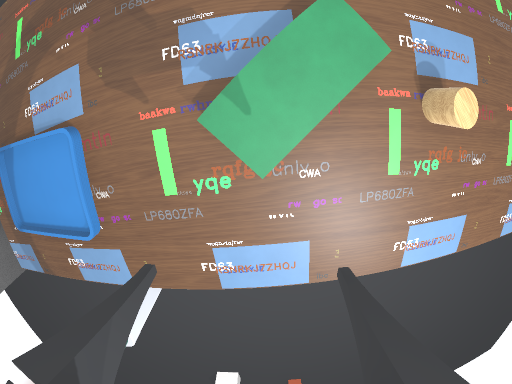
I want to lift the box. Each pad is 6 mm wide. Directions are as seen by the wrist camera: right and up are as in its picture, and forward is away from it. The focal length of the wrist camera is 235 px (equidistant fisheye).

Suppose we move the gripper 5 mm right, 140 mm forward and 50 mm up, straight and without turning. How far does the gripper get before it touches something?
All the way

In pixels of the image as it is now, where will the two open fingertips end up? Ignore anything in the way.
(211, 183) and (298, 182)

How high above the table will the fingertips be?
38 mm

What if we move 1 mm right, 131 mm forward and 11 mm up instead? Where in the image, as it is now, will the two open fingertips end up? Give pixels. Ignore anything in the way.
(206, 220) and (297, 220)

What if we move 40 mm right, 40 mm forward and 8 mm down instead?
(236, 264) and (370, 259)
